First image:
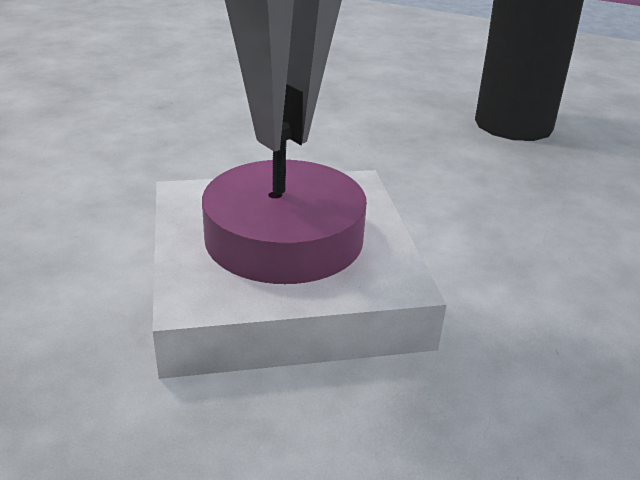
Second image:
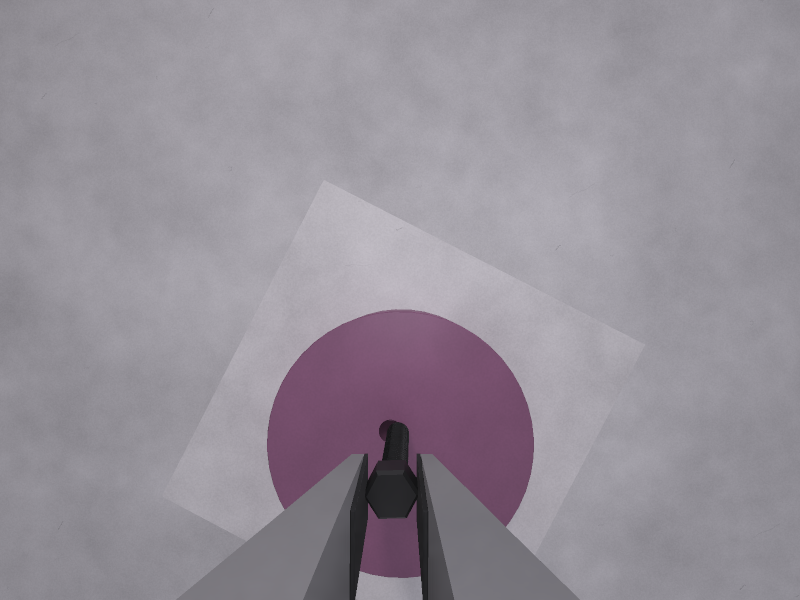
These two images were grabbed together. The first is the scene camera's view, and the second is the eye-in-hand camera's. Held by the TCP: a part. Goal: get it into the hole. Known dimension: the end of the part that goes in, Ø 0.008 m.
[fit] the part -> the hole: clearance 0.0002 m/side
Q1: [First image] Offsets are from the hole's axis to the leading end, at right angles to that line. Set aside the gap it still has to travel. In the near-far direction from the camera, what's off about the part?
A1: It's too far from the camera.
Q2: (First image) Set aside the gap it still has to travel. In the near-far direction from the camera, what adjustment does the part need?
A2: Move it nearer the camera.
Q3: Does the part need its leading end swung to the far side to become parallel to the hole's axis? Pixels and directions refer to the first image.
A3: no
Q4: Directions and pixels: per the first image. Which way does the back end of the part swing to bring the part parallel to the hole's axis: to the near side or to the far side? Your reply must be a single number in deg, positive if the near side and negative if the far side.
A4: -2
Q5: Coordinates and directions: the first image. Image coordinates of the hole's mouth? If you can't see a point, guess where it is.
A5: (275, 195)
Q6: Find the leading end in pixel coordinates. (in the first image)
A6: (279, 190)
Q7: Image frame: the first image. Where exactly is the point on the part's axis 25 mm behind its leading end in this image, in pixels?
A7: (279, 153)
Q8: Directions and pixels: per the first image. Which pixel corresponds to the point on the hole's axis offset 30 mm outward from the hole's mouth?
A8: (275, 149)
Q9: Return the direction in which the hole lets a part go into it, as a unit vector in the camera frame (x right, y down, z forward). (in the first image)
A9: [-0.04, 0.83, 0.56]
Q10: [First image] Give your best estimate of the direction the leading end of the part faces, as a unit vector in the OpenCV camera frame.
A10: [-0.05, 0.81, 0.59]
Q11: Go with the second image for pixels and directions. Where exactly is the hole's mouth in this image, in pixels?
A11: (390, 431)
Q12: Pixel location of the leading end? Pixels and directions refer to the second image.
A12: (398, 432)
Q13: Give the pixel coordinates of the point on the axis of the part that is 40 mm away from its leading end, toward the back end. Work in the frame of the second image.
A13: (391, 490)
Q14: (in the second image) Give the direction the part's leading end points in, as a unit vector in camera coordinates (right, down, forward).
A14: [0.03, -0.04, 1.00]
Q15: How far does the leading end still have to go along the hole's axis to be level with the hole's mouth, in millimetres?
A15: 2 mm
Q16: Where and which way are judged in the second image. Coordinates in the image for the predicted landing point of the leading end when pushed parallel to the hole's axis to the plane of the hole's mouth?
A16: (398, 430)
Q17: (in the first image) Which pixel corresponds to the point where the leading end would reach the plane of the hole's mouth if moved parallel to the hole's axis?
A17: (279, 193)
